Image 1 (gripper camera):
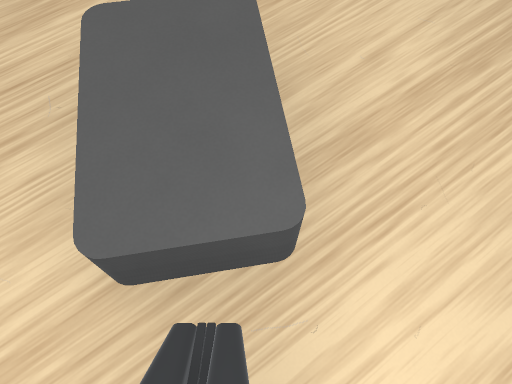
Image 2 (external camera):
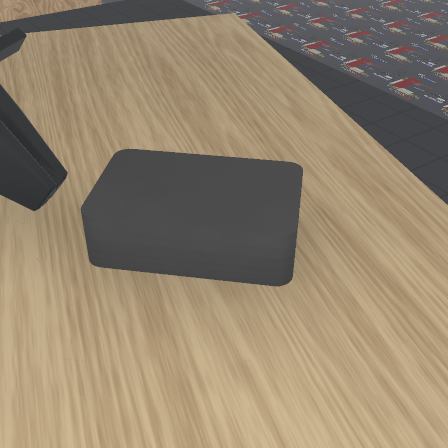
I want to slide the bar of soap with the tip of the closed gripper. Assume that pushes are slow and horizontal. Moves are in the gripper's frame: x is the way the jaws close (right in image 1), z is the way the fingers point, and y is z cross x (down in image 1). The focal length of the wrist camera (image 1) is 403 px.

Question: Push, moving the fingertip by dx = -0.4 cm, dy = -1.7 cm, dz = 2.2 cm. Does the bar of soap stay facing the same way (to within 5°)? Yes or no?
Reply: Yes

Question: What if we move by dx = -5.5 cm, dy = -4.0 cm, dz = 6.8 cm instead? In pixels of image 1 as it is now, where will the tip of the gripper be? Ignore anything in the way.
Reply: (57, 99)

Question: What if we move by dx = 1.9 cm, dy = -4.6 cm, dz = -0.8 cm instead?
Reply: (315, 172)
